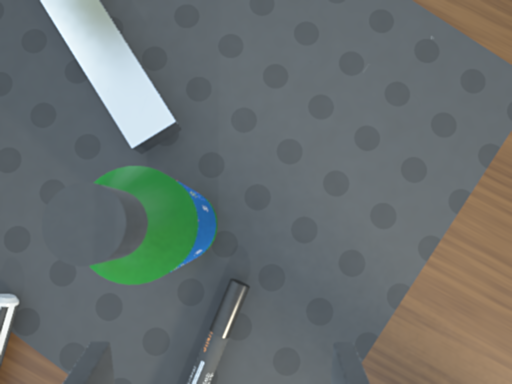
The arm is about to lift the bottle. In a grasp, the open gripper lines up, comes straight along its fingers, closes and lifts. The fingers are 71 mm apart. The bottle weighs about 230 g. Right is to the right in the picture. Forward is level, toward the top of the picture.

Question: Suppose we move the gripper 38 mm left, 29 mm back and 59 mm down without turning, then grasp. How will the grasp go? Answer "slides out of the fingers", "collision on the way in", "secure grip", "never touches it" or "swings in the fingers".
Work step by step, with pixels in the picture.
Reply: Open fingertips: (80, 376) and (227, 376)
Their height above the table: 104 mm
Way in: clear.
Between the pads: nothing. They close 44 mm to the side of it.
Answer: never touches it

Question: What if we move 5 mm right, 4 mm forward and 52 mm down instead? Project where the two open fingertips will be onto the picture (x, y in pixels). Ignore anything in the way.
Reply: (168, 311) and (318, 311)

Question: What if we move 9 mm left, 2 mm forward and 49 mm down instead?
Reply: (135, 316) and (288, 317)

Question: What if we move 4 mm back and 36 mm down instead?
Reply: (146, 338) and (313, 338)

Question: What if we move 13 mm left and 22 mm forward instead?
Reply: (77, 292) and (292, 292)
